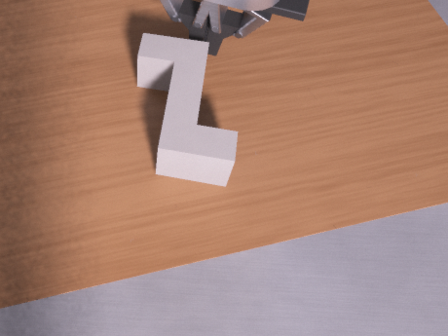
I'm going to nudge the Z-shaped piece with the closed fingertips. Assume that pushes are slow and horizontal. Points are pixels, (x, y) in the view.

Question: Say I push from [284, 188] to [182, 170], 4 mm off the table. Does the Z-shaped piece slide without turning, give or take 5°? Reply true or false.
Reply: false

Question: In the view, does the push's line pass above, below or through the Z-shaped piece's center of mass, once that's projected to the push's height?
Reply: Below it
